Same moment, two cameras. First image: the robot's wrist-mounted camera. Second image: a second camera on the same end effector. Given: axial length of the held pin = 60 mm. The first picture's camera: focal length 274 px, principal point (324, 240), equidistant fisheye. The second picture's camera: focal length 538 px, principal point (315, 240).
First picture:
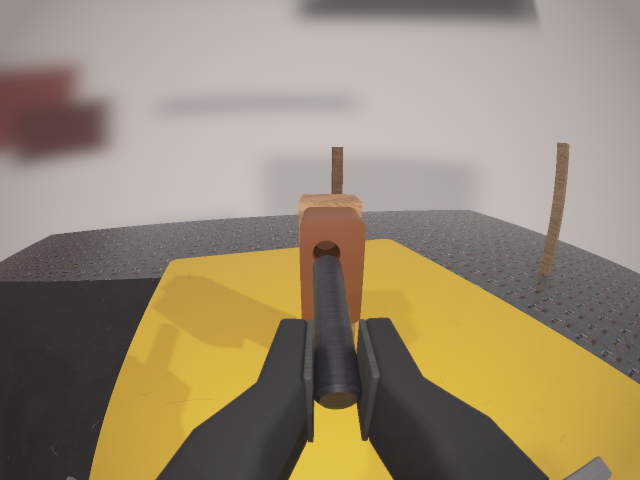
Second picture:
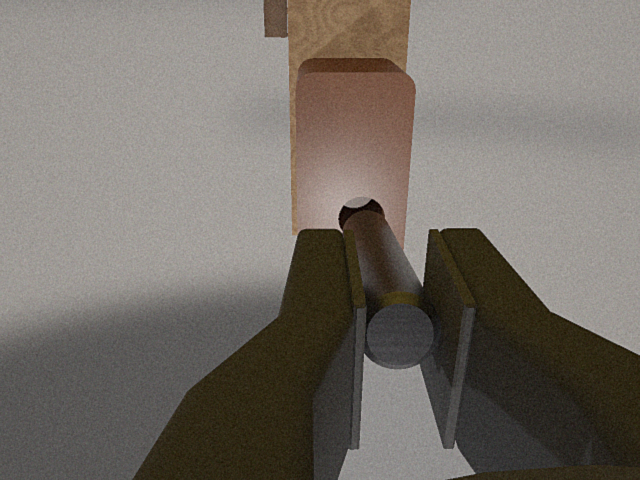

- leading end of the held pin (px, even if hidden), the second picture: (365, 232)
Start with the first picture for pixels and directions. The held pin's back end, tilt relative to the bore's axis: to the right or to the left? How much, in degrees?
1 degree right
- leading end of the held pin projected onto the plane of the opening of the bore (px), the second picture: (361, 215)
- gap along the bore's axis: 1.15 cm
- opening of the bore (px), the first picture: (326, 254)
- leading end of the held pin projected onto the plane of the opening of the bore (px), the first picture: (326, 256)
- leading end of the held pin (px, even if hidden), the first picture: (327, 265)
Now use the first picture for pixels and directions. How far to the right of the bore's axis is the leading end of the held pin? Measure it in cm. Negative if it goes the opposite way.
-0.01
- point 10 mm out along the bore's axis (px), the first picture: (327, 262)
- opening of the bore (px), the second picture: (361, 218)
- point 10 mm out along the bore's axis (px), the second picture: (365, 234)
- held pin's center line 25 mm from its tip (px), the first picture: (330, 307)
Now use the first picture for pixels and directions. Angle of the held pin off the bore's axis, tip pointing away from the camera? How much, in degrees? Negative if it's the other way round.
-11
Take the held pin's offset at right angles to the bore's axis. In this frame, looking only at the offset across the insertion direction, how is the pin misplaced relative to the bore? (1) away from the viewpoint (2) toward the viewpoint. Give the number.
1
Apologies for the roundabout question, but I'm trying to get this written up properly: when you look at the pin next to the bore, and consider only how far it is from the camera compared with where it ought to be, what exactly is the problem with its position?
It's too far from the camera
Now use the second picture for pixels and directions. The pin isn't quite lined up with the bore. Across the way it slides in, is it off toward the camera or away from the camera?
toward
